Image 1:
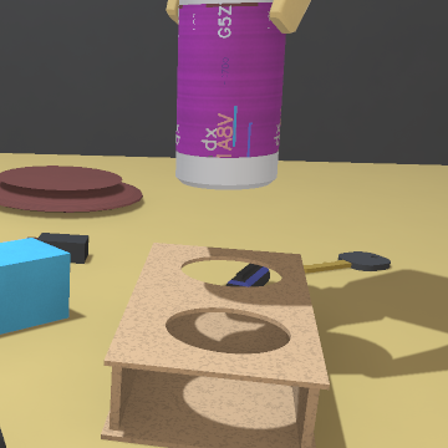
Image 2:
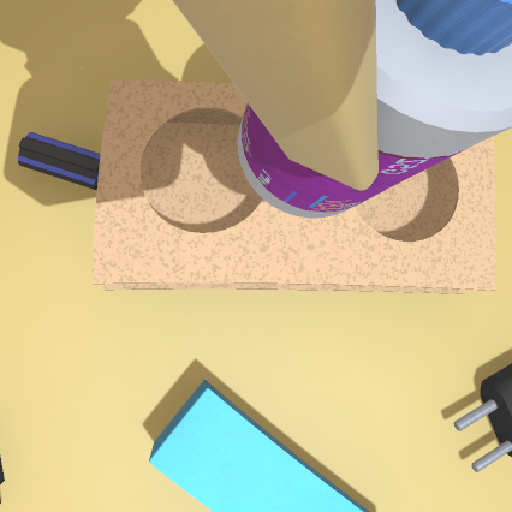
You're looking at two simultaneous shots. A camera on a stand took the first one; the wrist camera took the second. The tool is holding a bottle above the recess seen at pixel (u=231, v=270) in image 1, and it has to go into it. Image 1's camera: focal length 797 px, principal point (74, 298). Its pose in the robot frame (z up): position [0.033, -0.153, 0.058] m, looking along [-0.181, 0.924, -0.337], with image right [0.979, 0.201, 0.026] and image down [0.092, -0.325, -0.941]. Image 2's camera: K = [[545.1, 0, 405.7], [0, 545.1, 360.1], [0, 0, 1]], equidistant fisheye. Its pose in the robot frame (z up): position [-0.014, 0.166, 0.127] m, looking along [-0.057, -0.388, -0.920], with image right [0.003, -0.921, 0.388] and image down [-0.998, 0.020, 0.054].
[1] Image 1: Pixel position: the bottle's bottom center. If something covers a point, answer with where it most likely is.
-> (225, 181)
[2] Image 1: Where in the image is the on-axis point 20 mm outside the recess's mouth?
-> (236, 222)
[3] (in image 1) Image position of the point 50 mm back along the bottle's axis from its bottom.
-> (231, 35)
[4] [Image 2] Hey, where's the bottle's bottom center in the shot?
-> (311, 146)
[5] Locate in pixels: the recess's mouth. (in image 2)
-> (206, 168)
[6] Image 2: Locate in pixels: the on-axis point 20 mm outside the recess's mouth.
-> (209, 147)
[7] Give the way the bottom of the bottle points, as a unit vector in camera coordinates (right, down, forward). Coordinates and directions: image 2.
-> [-0.39, -0.10, 0.92]
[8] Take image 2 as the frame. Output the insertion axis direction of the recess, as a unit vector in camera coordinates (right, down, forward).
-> [-0.39, -0.05, 0.92]
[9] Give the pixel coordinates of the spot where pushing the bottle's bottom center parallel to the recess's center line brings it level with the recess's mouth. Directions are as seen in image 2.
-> (281, 188)
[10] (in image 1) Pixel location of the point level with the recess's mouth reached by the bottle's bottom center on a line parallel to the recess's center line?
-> (215, 288)
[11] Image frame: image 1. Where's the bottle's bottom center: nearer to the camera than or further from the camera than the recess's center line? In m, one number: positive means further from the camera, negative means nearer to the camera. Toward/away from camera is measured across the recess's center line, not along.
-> -0.0239
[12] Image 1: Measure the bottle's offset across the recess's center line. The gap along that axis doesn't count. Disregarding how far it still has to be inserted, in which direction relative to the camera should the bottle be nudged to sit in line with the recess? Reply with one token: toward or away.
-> away
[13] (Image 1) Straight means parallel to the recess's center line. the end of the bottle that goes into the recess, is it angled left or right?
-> right
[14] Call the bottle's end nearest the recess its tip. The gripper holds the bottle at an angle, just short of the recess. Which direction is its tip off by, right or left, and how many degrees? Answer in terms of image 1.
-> Right, 3 degrees
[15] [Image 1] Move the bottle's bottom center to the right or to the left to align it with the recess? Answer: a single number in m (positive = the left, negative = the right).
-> -0.0054
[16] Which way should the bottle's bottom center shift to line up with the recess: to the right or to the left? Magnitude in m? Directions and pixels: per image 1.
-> right, 0.0054 m
